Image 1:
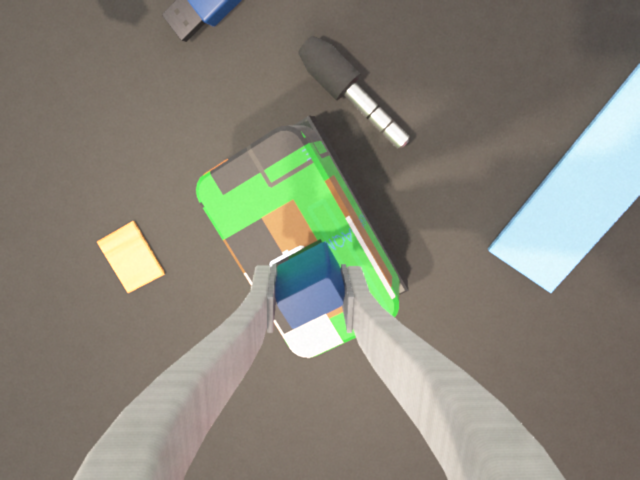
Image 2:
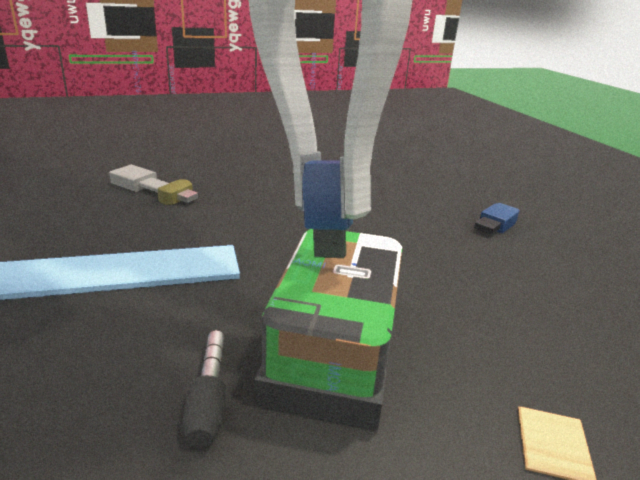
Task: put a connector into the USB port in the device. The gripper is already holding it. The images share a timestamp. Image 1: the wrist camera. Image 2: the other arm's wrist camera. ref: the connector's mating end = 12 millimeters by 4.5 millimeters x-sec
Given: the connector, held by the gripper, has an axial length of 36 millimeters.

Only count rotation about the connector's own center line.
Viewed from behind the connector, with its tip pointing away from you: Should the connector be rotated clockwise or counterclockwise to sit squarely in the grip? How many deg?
30 degrees clockwise
